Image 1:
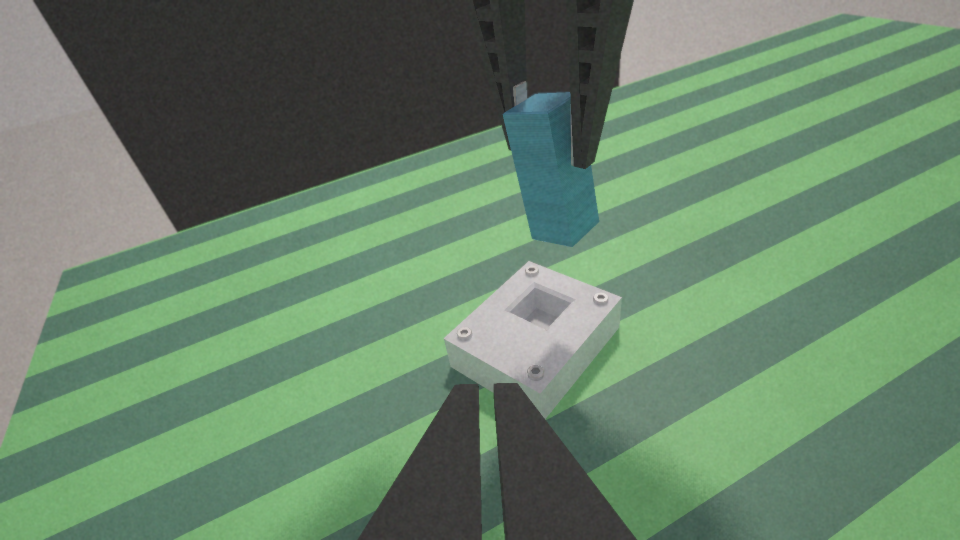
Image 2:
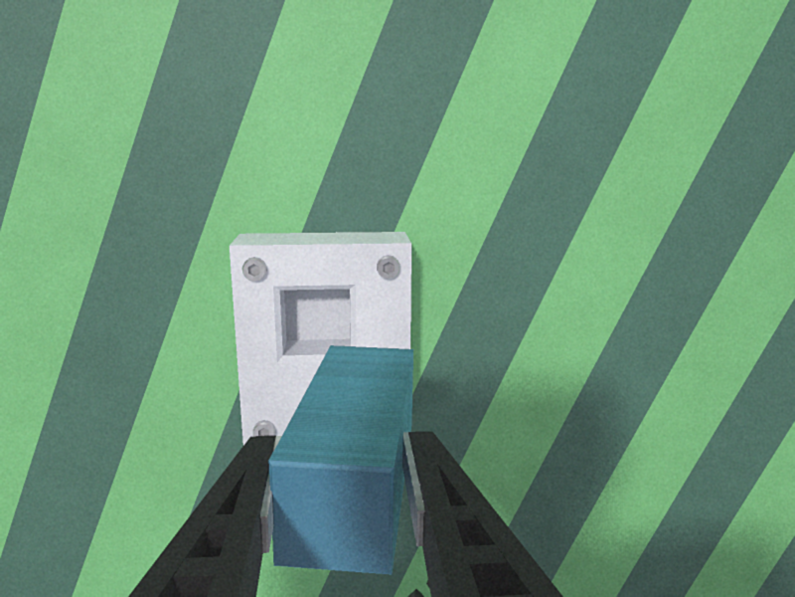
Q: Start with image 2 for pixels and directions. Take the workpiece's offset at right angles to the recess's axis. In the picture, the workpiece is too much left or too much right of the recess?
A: Too much right
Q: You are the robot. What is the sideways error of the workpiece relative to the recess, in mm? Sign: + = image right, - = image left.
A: +11.7 mm
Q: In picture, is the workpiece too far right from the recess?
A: Yes
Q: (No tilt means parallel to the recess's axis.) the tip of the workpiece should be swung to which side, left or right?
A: left
